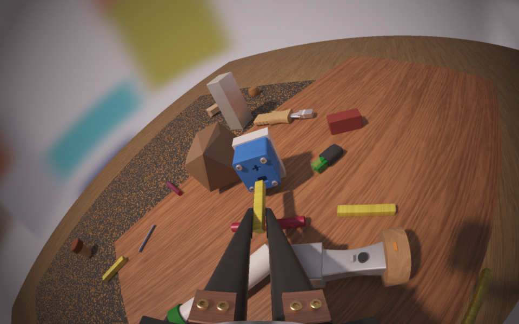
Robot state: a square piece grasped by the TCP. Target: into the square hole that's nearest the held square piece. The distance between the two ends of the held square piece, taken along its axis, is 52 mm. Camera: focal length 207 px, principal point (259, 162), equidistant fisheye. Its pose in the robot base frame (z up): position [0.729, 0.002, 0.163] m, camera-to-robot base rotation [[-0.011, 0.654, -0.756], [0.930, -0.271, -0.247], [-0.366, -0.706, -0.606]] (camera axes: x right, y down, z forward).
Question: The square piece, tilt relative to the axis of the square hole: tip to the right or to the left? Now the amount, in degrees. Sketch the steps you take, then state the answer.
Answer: Tip at (260, 183)
50 mm back along its center line: (258, 229)
If it were straight, that would be at (260, 230)
The difference has a component of 1.0 px to the left
At about 1.29 px/mm, that's 1.0 / 1.29 = 0.8 mm
Its tail end leans asin(0.8 / 50) = 1° that way, so its tip points to the right
So: 1 deg right
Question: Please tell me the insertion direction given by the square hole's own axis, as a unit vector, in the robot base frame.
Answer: [-1.00, 0.00, 0.00]
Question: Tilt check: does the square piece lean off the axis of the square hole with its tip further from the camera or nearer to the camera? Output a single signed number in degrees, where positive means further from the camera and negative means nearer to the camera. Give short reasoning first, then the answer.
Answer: If it were straight, the square piece would be seen about 47° from end-on
It's seen about 46° from end-on
Its tail end leans 47 - 46 = 1° nearer to the camera, so its tip points further from the camera
So: 1
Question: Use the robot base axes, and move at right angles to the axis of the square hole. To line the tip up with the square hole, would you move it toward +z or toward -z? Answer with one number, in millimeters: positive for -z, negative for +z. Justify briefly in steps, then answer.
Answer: Move to the right ≈ 2.2 mm, along [0.00, 0.93, -0.36]
Move further from the camera ≈ 1.1 mm, along [0.00, -0.36, -0.93]
z: 2.2 × -0.36 + 1.1 × -0.93 = -1.8 mm
So: 1.8
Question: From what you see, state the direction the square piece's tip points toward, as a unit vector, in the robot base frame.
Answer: [-1.00, 0.01, -0.01]
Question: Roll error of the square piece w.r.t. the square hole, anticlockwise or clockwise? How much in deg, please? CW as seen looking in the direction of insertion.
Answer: Can't tell exactly from this view: probably between 11 deg clockwise and 29 deg anticlockwise. I'd look again from closer, or from another side.
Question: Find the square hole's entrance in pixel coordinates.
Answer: (262, 179)
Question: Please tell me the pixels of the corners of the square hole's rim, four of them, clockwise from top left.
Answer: (256, 177), (265, 175), (268, 181), (260, 183)
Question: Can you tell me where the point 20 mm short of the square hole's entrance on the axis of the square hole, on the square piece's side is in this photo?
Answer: (262, 195)
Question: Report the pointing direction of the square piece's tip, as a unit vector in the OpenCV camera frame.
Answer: [0.03, -0.65, 0.76]
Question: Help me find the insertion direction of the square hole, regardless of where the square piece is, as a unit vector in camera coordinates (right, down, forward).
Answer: [0.01, -0.65, 0.76]
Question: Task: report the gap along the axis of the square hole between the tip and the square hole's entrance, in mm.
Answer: 5.9
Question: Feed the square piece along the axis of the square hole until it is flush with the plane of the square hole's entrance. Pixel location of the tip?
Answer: (260, 179)
